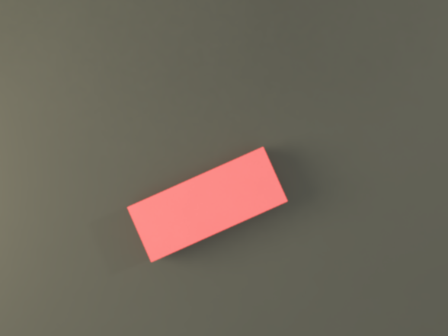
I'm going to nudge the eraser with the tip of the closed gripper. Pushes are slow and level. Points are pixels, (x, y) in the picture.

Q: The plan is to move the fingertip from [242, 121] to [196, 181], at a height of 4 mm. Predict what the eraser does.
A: It slides along with almost no turn.
